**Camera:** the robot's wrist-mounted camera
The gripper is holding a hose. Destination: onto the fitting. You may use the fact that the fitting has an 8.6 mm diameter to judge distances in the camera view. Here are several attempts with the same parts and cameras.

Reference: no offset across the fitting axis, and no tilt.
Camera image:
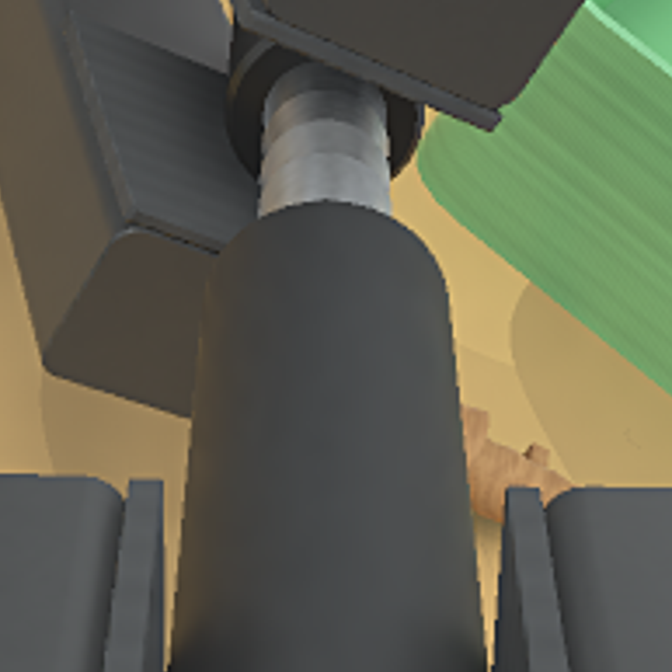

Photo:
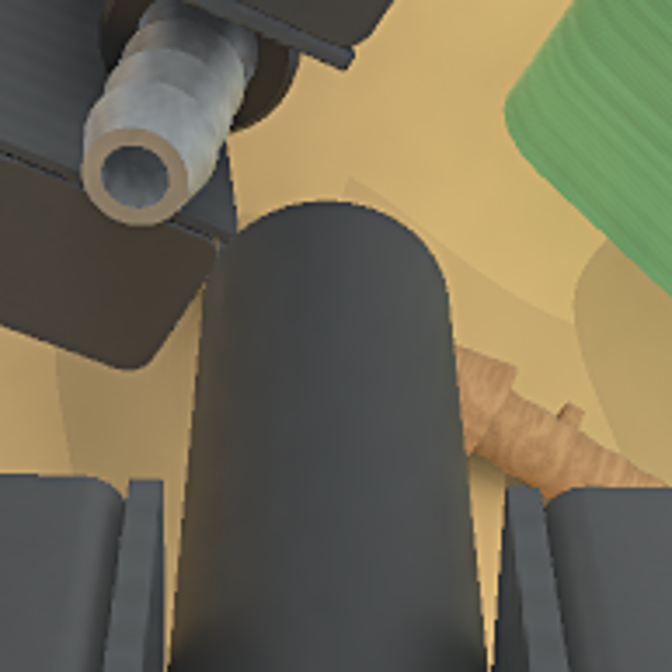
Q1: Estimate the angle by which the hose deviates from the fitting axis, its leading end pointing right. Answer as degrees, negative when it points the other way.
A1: -7

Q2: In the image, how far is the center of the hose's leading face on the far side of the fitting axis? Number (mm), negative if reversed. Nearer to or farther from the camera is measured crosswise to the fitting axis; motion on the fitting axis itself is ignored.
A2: 0.0

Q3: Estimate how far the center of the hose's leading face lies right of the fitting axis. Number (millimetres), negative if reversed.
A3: 13.6

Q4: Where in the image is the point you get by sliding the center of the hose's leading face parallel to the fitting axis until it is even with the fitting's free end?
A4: x=341, y=255

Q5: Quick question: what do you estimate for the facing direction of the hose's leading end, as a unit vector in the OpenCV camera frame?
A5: [0.03, -0.49, 0.87]

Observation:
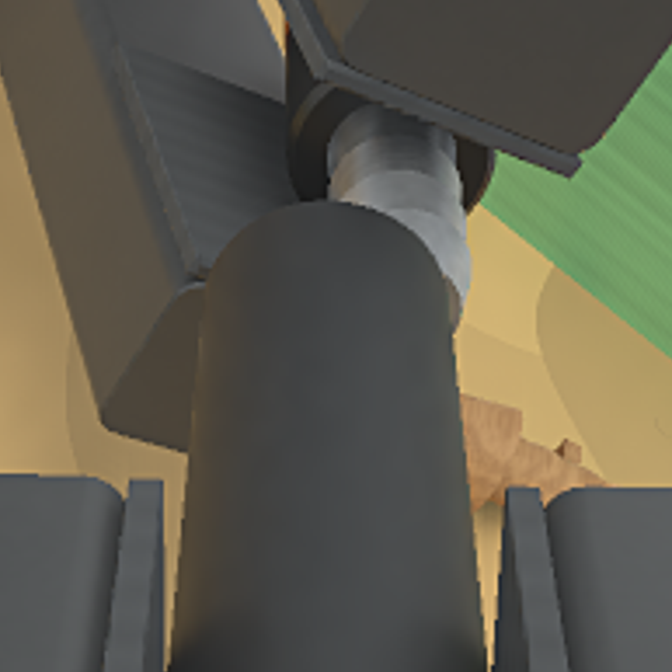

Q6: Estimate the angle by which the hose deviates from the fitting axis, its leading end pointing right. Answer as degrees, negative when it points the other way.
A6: 1

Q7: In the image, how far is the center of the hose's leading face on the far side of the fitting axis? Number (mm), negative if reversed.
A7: -0.6

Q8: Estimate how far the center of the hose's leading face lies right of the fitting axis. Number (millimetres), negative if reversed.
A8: -4.7

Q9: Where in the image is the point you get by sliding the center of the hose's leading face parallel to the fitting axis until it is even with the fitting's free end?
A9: x=325, y=306

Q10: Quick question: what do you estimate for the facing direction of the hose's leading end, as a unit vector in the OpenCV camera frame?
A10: [0.03, -0.49, 0.87]

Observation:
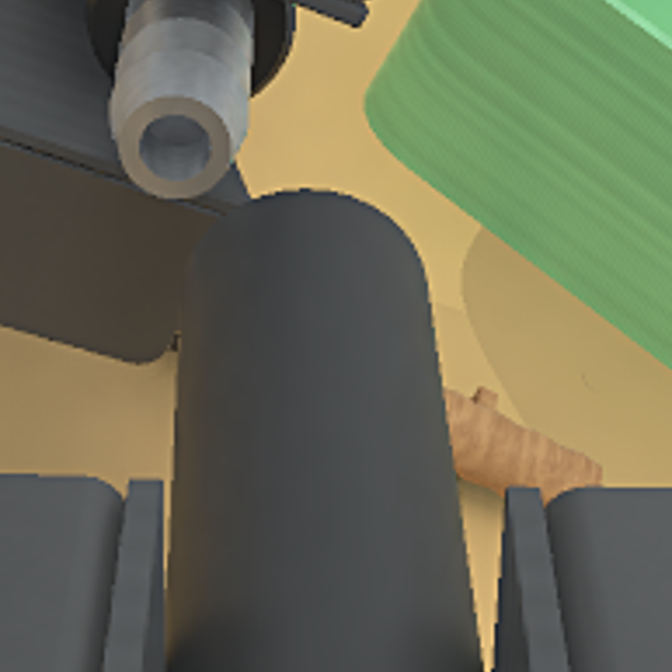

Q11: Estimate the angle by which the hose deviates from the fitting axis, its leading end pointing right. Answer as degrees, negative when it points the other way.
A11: -1

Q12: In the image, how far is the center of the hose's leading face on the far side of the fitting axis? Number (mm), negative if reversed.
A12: 7.1

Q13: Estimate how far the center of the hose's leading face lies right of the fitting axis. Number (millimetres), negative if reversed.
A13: 8.1

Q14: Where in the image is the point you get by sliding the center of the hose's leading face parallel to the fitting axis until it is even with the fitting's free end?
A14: x=304, y=261

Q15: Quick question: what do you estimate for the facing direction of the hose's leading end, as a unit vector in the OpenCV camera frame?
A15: [0.00, -0.51, 0.86]

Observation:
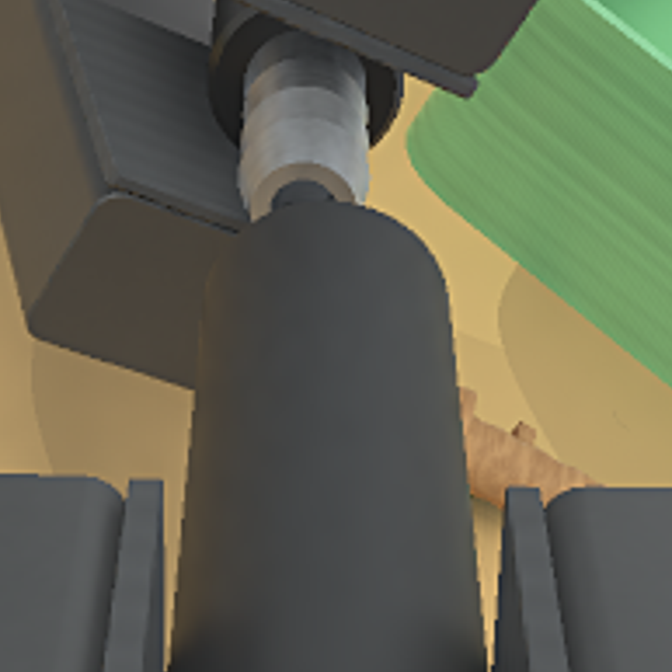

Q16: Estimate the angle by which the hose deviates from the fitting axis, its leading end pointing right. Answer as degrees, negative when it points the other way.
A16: 0

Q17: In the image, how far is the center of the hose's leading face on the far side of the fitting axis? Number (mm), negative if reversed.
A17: 1.0

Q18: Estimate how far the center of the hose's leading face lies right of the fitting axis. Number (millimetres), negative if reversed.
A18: 1.4

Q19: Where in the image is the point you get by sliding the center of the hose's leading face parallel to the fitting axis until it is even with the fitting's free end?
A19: x=325, y=224

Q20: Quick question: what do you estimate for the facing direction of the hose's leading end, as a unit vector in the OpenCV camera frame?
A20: [0.03, -0.49, 0.87]

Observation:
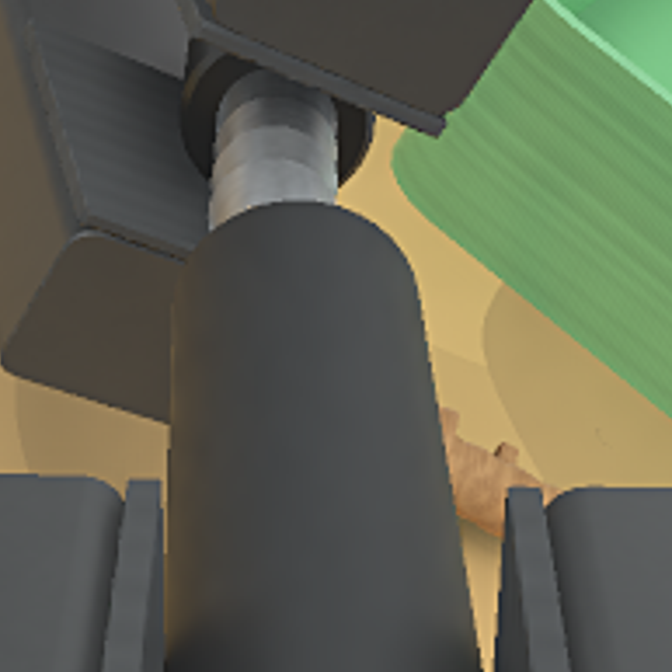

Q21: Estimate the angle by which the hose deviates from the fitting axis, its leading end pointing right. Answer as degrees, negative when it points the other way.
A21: -2

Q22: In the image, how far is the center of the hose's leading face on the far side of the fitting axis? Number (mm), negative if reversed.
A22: -2.0

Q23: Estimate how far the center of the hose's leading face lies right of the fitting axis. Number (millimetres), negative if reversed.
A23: 1.6

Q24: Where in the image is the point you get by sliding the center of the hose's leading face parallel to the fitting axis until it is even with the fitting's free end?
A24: x=297, y=223

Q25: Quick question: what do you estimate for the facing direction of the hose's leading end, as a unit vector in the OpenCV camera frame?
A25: [-0.01, -0.49, 0.87]

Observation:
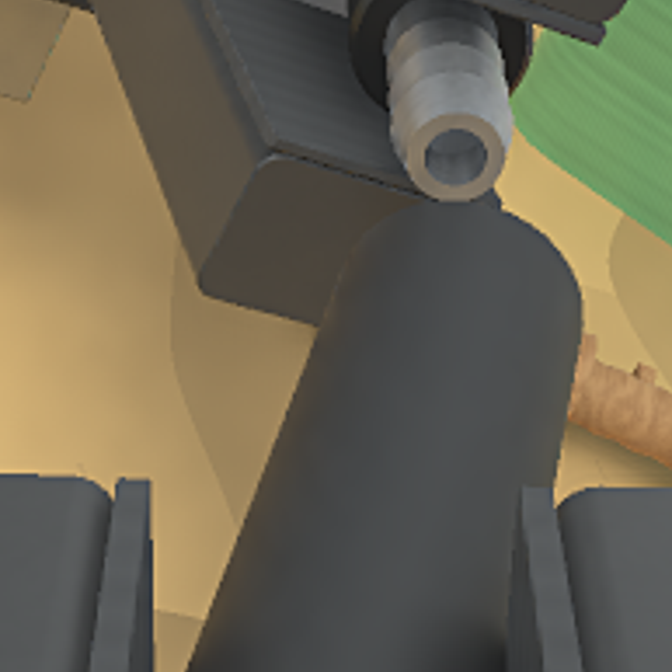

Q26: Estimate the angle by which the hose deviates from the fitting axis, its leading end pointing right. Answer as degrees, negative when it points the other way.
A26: 11

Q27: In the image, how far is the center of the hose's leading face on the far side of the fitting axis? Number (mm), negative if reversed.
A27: -1.6

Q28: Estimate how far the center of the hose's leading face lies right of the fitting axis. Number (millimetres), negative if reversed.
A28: -0.9

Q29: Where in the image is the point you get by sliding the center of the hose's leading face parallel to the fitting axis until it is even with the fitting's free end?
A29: x=440, y=138

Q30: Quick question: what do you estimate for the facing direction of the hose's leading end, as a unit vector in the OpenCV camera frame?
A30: [0.22, -0.49, 0.84]

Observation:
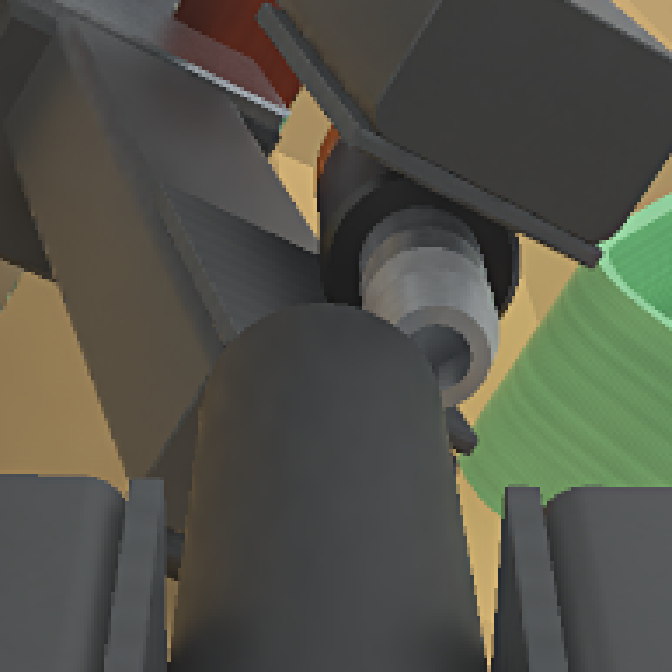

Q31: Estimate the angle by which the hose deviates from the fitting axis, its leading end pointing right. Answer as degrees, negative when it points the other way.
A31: 0

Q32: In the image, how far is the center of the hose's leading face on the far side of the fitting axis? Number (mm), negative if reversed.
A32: 1.8

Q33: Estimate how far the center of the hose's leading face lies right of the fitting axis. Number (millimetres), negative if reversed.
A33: -7.3

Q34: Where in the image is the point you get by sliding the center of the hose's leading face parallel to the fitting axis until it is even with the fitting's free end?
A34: x=321, y=396

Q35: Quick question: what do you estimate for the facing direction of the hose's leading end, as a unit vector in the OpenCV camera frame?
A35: [0.03, -0.31, 0.95]
